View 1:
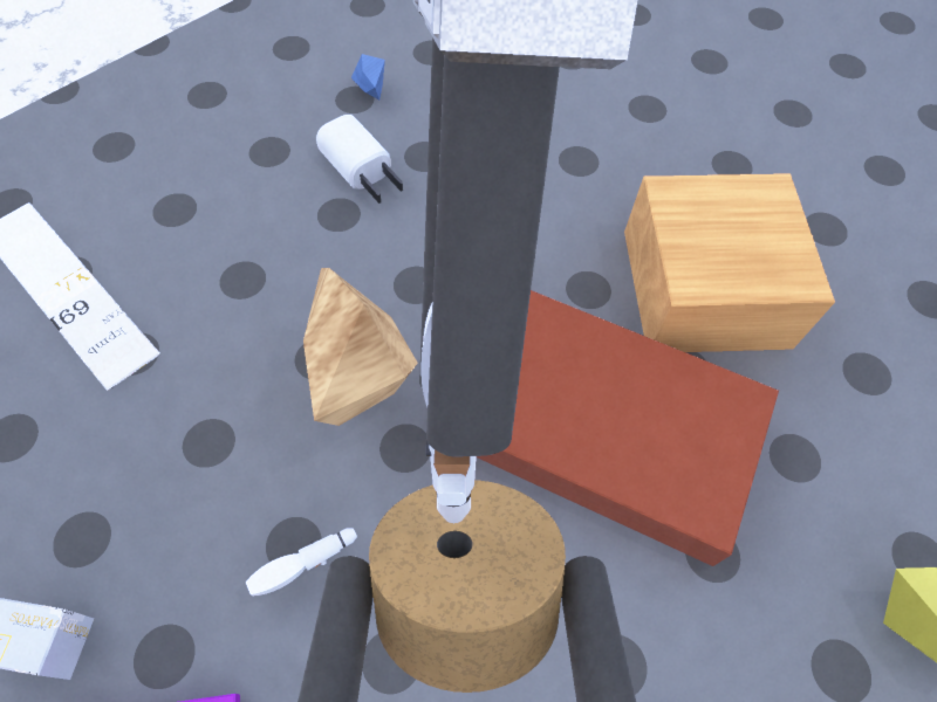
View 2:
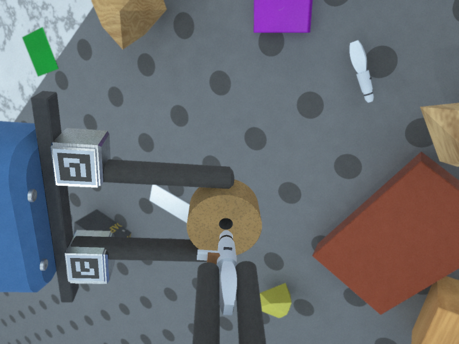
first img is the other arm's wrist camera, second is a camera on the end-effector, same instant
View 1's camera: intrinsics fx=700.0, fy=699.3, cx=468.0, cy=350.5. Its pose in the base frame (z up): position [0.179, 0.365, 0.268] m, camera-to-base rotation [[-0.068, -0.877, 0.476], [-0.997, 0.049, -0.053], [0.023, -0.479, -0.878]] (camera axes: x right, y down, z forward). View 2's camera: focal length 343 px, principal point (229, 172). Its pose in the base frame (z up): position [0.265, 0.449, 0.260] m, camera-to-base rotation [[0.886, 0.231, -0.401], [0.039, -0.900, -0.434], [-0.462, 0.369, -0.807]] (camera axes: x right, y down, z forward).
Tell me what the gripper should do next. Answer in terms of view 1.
It's lined up and straight, so push it straight in.
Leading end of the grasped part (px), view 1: (454, 515)
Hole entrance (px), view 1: (454, 544)
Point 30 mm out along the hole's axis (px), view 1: (452, 405)
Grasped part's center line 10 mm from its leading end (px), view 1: (453, 471)
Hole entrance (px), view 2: (225, 223)
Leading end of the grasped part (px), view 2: (226, 233)
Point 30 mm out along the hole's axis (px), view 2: (227, 271)
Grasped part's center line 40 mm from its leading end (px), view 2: (228, 308)
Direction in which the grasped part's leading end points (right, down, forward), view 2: [-0.03, -0.45, 0.89]
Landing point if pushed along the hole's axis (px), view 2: (225, 223)
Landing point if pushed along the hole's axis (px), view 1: (454, 544)
